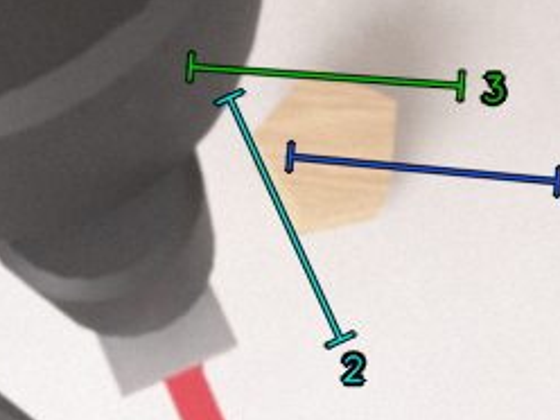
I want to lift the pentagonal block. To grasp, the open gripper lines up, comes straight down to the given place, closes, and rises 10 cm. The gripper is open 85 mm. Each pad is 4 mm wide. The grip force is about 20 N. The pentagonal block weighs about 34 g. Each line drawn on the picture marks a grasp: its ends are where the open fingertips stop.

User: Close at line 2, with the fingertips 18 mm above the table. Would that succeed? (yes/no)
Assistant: no
